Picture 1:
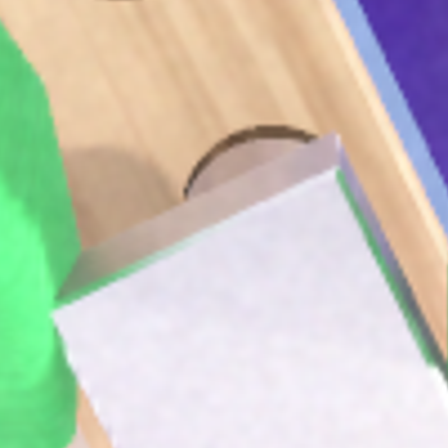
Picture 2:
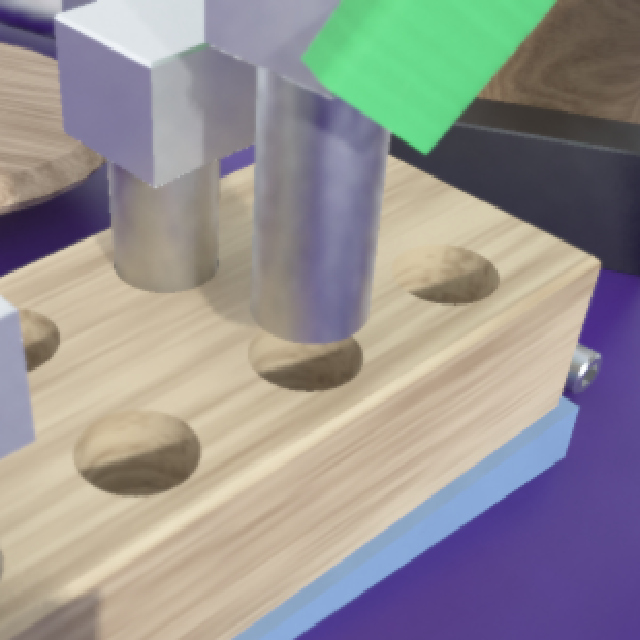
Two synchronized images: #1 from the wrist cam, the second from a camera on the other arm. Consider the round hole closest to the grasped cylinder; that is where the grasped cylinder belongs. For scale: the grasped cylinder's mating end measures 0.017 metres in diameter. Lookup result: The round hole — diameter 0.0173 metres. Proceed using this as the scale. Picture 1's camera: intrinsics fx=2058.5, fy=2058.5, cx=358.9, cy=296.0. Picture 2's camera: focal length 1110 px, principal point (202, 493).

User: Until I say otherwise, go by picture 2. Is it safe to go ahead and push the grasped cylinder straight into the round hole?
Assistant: Yes. It's lined up and straight, so push it straight in.
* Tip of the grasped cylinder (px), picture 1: (274, 231)
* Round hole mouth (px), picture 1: (272, 215)
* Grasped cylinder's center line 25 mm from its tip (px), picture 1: (269, 287)
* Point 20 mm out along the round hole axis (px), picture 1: (277, 256)
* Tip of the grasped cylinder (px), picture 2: (309, 309)
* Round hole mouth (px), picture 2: (305, 354)
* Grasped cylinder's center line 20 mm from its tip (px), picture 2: (319, 180)
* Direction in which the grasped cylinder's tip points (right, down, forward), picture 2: [0.00, 0.73, 0.68]
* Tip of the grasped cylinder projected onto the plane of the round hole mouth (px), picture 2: (305, 354)
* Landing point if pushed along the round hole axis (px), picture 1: (272, 215)
